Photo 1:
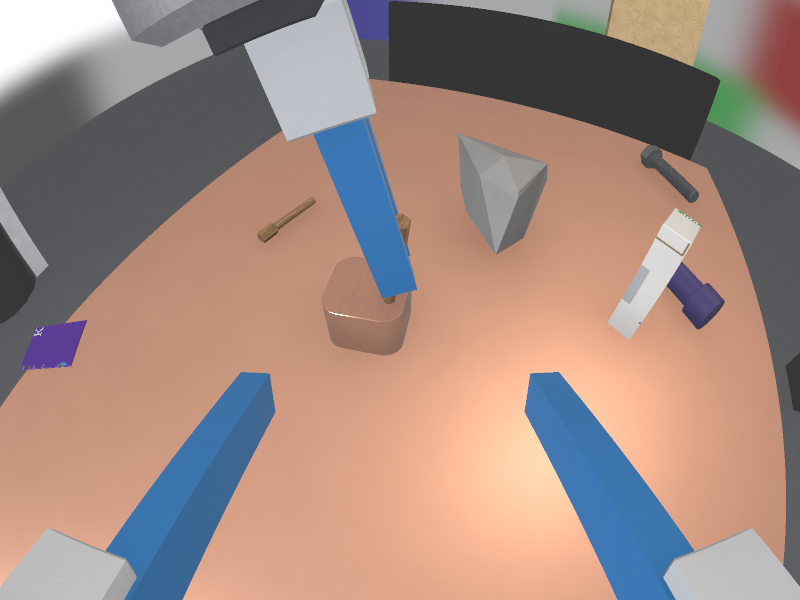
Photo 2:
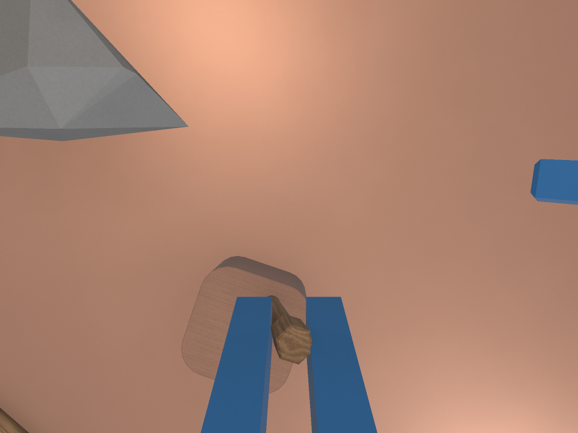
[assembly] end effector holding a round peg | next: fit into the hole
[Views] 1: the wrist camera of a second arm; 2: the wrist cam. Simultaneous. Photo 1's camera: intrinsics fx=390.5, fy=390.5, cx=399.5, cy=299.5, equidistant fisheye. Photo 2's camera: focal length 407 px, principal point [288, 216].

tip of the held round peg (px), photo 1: [389, 298]
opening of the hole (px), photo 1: [389, 299]
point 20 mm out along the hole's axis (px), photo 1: [388, 270]
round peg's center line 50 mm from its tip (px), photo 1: [398, 229]
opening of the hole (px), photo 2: [271, 303]
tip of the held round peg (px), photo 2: [271, 304]
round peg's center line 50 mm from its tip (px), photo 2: [291, 339]
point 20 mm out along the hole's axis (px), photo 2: [269, 319]
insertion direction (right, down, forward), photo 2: [0.00, -0.03, 1.00]
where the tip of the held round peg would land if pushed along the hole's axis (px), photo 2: [271, 303]
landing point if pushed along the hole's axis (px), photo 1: [389, 299]
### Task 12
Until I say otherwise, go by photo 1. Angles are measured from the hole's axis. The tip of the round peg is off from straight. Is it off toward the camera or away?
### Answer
away
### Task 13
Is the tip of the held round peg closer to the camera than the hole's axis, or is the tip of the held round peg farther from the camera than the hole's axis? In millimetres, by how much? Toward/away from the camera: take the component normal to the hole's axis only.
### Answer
0.0 mm
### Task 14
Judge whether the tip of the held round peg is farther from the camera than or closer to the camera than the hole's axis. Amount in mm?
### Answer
0.0 mm
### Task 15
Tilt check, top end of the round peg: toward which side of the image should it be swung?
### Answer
Left
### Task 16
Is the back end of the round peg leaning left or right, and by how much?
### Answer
Right, 5°
